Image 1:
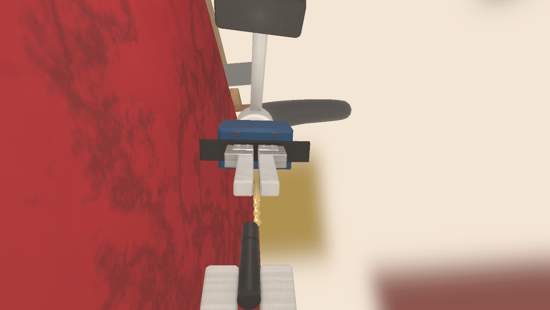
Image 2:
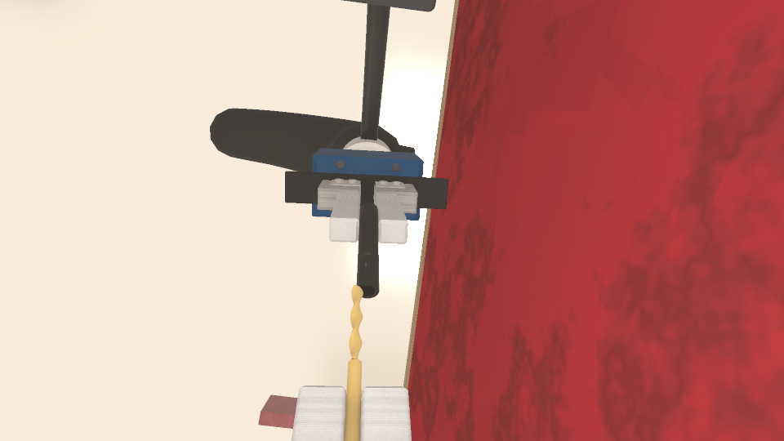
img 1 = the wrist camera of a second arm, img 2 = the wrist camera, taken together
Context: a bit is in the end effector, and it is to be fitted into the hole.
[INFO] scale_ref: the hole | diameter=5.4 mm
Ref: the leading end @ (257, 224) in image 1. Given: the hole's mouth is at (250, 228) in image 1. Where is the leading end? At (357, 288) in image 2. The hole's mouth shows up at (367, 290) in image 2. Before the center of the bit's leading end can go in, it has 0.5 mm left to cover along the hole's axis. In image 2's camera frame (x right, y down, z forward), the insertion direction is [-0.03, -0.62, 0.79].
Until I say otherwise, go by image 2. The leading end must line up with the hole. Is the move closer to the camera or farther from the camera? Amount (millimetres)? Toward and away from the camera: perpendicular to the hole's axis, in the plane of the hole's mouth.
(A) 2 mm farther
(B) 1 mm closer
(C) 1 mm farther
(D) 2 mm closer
A
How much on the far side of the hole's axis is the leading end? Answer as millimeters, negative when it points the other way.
-2
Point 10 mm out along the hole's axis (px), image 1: (250, 218)
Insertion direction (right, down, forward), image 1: [0.07, 0.27, -0.96]
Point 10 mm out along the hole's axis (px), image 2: (367, 313)
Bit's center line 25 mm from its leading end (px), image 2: (355, 350)
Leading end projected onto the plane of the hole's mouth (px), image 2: (357, 286)
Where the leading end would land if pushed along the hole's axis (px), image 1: (257, 225)
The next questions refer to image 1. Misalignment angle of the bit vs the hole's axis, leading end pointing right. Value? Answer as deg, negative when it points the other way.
0.2
